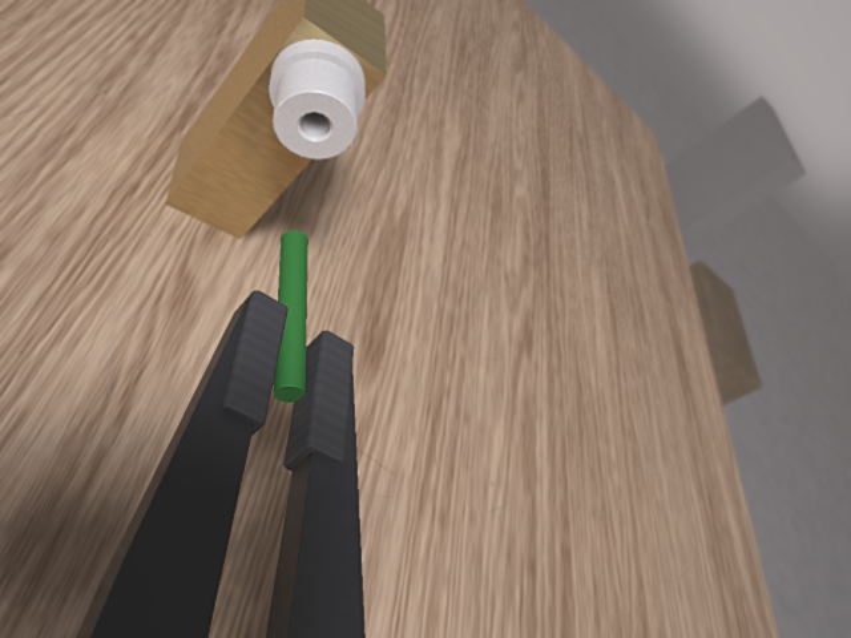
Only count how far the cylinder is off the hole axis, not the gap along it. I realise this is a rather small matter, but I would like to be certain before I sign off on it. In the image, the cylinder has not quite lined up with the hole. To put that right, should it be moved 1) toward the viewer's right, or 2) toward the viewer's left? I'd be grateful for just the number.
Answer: 1

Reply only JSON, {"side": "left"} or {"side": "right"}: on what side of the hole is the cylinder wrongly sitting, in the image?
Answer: {"side": "left"}

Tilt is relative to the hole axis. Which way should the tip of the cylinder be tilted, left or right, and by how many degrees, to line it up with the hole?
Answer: Right, 2 degrees

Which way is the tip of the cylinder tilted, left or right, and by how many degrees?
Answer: Left, 2 degrees

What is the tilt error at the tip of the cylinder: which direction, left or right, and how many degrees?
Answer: Left, 2°
